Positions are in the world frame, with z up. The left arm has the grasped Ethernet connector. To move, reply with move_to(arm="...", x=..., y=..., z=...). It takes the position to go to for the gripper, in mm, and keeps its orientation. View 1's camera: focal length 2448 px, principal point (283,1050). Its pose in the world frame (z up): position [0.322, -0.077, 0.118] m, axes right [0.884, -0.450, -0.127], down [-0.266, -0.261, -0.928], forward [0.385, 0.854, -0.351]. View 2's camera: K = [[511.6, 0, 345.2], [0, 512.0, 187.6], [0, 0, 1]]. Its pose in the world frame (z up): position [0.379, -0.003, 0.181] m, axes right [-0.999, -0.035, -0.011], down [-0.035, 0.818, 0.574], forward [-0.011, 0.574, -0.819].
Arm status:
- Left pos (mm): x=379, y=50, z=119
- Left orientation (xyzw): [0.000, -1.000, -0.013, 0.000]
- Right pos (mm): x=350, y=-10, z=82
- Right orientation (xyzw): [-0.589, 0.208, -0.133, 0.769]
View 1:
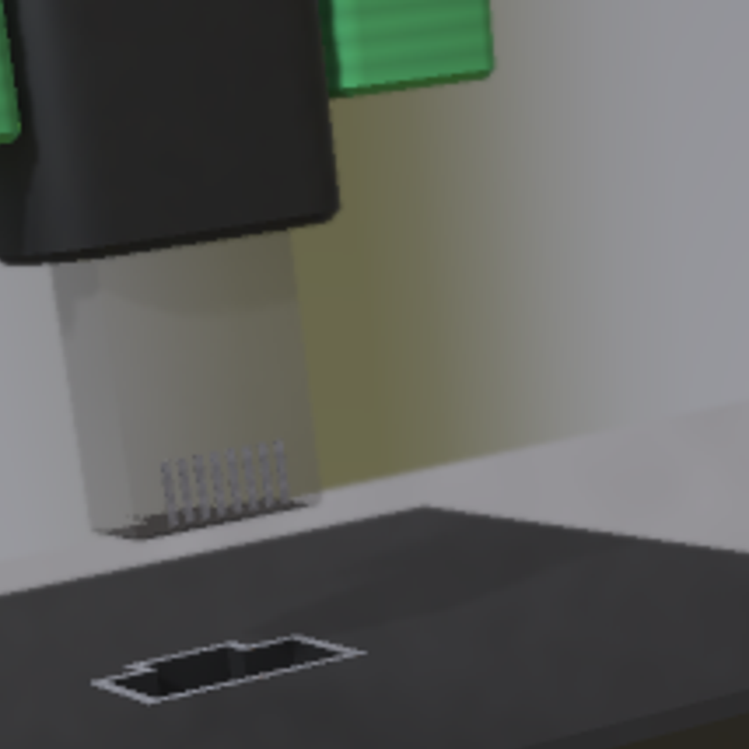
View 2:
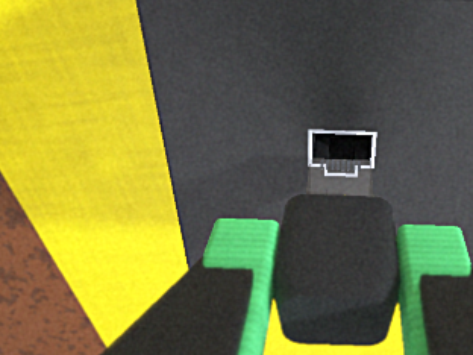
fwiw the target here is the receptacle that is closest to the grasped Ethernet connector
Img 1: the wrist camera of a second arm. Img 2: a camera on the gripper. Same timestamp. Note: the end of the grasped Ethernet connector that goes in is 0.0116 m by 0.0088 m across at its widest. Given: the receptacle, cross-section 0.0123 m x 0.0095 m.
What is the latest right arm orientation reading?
[-0.589, 0.208, -0.133, 0.769]

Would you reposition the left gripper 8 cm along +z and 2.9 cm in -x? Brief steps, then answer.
Now at x=379, y=50, z=119
Move by x=-29, y=0, z=80
x: 379 - 29 = 350
y: 50 + 0 = 50
z: 119 + 80 = 199
=> move_to(arm="left", x=350, y=50, z=199)

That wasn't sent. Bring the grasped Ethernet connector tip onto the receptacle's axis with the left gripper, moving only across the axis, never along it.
move_to(arm="left", x=379, y=50, z=119)
